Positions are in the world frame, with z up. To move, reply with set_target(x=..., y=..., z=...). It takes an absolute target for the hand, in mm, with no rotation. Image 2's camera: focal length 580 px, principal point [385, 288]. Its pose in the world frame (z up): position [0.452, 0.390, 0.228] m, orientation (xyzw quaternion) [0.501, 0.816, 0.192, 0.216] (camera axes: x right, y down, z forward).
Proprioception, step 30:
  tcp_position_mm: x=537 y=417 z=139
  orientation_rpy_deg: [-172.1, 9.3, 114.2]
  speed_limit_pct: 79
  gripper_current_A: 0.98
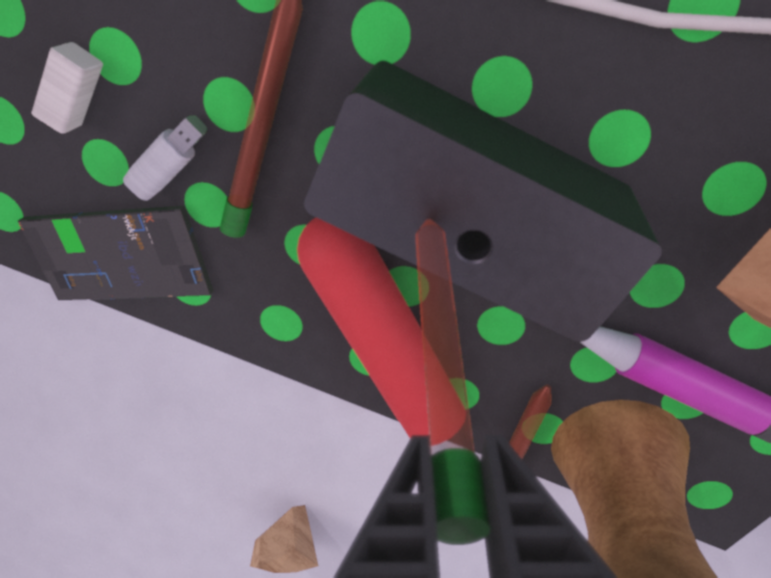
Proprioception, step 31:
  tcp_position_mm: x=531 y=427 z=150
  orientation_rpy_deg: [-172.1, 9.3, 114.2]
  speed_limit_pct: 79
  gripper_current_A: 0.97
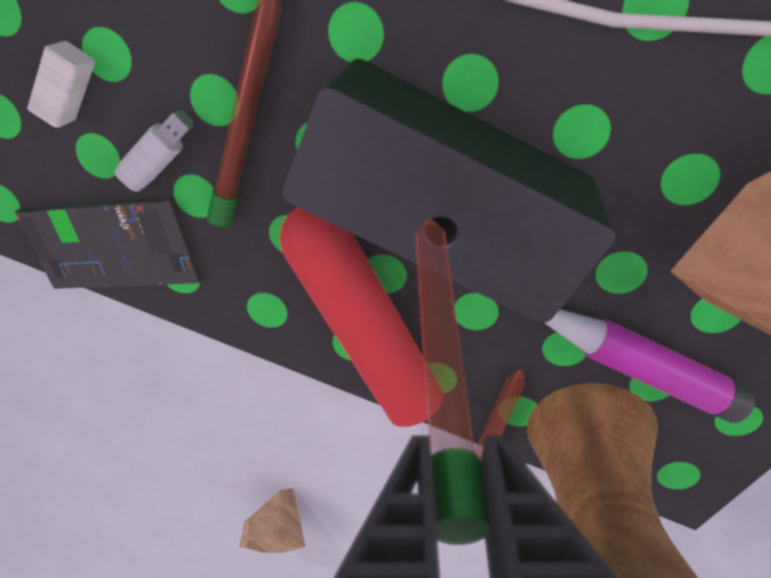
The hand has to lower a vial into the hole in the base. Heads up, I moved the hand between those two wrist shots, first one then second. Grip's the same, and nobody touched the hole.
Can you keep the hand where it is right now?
set_target(x=531, y=427, z=150)
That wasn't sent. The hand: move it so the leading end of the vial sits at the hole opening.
set_target(x=538, y=434, z=138)
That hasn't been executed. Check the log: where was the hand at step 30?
x=537 y=417 z=139
